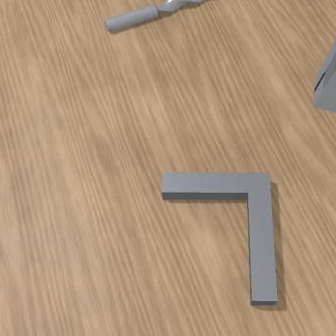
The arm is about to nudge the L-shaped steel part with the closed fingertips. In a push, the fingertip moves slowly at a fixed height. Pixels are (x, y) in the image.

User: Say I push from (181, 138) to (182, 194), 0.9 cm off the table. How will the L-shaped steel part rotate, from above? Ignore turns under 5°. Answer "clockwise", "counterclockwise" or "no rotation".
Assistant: counterclockwise
